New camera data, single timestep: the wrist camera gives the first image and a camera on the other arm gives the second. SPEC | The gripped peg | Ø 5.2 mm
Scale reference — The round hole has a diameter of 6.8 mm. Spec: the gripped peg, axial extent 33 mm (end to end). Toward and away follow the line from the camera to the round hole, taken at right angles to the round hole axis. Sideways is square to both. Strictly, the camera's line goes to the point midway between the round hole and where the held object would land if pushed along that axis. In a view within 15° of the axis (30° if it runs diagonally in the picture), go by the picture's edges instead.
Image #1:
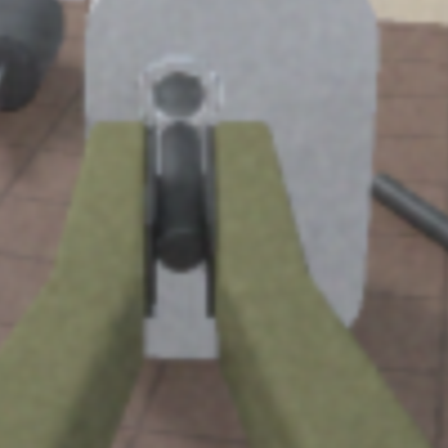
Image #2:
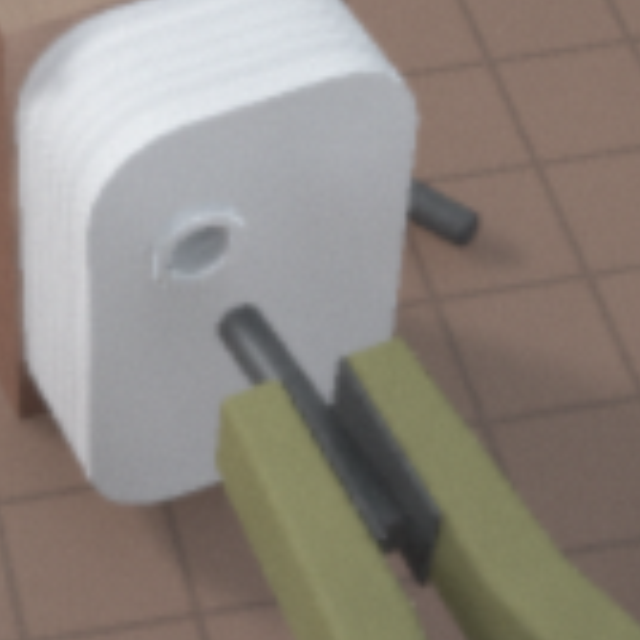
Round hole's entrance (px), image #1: (179, 97)
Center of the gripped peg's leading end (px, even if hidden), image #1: (180, 139)
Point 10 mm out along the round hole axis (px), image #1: (179, 130)
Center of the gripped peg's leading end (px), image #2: (237, 321)
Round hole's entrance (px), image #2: (201, 253)
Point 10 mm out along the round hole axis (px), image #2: (243, 319)
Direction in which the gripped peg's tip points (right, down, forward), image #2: [-0.36, -0.59, 0.73]
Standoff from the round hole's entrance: 9 mm
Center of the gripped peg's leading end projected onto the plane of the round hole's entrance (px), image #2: (201, 265)
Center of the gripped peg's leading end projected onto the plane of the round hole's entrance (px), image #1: (180, 110)

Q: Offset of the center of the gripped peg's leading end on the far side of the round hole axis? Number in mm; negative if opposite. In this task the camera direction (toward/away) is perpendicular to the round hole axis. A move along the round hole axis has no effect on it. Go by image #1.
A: 2

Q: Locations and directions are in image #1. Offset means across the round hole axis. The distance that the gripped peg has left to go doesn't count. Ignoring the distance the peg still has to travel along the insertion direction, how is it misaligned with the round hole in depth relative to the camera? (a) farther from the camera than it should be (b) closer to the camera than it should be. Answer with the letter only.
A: a

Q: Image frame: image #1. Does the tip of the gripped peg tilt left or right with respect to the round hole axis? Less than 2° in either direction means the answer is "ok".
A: ok

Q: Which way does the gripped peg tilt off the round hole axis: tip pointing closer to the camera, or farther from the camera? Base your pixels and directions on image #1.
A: Farther

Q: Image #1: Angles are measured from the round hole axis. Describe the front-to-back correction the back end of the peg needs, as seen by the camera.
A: Leaning away from the camera
